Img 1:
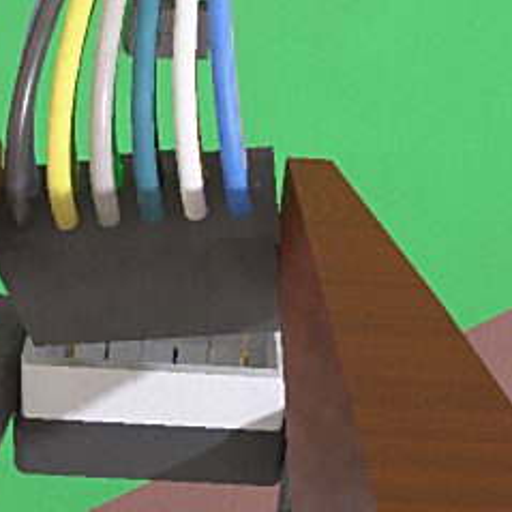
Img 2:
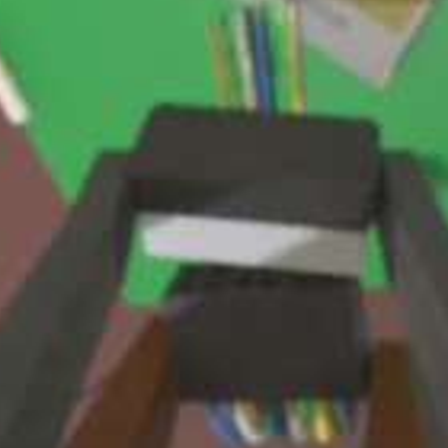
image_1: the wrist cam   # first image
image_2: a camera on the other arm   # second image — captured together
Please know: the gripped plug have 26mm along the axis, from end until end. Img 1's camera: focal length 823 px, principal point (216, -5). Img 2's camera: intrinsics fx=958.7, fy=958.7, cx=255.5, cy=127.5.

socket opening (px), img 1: (159, 327)
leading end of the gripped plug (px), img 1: (161, 296)
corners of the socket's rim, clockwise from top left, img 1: (50, 290), (272, 302), (278, 369), (33, 355)
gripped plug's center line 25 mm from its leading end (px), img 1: (134, 202)
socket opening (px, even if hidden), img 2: (260, 231)
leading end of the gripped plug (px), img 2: (259, 274)
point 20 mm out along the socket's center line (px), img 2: (263, 297)
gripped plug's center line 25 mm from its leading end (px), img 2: (278, 377)
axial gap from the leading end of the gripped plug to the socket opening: 9.5 mm
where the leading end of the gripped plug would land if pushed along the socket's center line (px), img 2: (257, 242)
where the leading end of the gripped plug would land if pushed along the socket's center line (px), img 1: (158, 342)
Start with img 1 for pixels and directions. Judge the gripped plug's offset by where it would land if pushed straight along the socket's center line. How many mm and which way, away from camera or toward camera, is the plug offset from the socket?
3.1 mm toward the camera.
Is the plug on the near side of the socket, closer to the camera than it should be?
Yes
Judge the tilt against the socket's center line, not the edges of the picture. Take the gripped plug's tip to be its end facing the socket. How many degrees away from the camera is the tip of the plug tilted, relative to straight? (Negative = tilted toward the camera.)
18°
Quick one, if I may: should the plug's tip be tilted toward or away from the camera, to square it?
Toward
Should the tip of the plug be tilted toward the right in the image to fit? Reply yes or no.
no
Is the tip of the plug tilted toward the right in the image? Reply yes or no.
yes
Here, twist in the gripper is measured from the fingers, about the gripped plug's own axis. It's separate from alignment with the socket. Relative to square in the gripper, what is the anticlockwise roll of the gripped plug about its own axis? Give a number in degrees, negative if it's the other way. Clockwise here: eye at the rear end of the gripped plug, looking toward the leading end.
2
